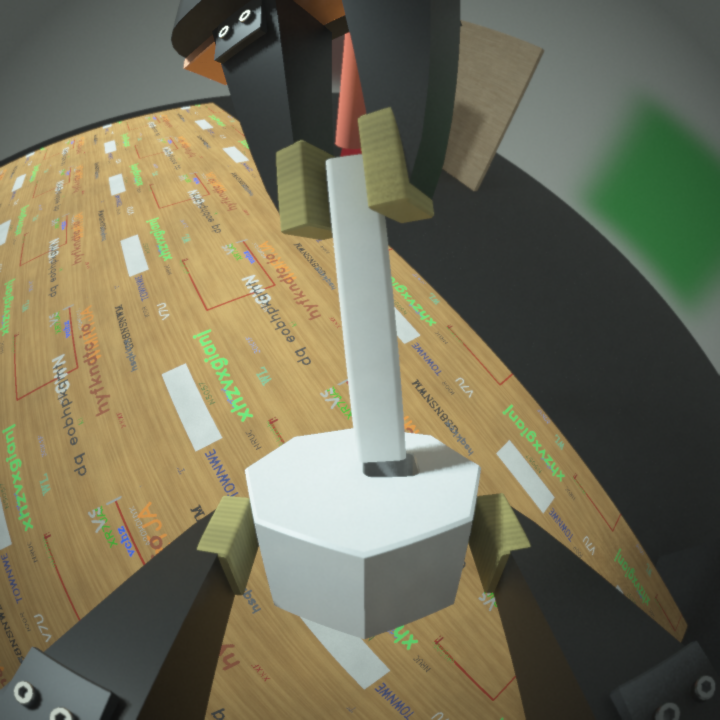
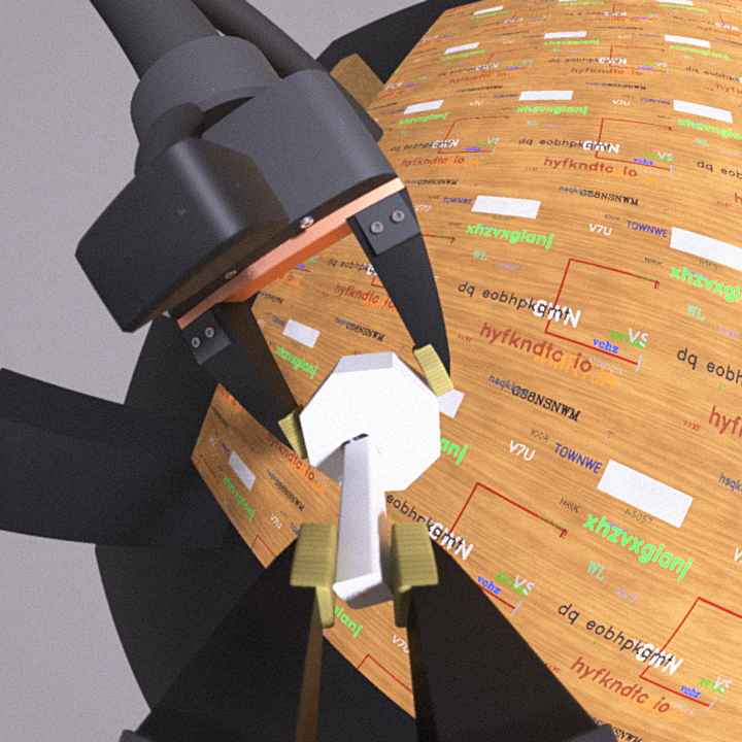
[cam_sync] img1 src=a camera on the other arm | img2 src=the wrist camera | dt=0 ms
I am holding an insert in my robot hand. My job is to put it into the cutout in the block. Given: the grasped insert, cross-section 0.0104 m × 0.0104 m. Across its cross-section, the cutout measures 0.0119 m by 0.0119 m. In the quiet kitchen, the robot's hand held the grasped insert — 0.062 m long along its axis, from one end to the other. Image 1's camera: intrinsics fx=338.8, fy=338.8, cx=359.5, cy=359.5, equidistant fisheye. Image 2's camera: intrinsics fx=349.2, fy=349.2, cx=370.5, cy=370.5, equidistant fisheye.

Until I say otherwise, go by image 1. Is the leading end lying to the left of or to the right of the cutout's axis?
Left

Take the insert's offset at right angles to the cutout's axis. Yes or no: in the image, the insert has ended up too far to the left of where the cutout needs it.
Yes

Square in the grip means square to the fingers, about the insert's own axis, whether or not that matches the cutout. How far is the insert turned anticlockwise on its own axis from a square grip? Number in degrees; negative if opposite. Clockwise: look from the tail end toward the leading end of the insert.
24

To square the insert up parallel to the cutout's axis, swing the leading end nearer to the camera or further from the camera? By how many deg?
1° further

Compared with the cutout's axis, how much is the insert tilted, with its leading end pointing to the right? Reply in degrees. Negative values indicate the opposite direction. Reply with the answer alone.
5

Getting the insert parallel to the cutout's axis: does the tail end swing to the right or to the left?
Right

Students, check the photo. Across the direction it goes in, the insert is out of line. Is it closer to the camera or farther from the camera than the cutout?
Closer

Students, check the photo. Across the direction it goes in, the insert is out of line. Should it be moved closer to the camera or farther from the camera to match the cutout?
Farther

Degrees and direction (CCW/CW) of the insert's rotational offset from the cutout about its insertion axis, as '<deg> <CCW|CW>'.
5 CW

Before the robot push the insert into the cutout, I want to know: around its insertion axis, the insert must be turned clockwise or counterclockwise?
Counterclockwise
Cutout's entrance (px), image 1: (390, 463)
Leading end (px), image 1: (382, 451)
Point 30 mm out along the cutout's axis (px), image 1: (392, 330)
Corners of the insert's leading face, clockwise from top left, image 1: (361, 443), (405, 440), (406, 459), (356, 462)
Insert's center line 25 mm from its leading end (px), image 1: (371, 338)
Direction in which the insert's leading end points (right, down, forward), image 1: [0.10, 0.98, 0.16]
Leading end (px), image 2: (362, 452)
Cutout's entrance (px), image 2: (360, 451)
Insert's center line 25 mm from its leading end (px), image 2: (363, 493)
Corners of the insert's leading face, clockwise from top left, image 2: (343, 445), (370, 435), (381, 458), (355, 468)
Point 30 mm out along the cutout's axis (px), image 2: (350, 501)
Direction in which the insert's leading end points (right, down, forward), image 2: [-0.02, -0.27, 0.96]
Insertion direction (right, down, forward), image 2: [0.07, -0.29, 0.95]
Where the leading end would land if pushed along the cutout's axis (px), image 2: (363, 447)
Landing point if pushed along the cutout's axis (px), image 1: (382, 465)

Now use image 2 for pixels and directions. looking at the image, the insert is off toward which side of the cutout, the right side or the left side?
the right side

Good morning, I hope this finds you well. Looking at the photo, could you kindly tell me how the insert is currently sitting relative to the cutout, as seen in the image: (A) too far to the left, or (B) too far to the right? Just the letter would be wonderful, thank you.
B
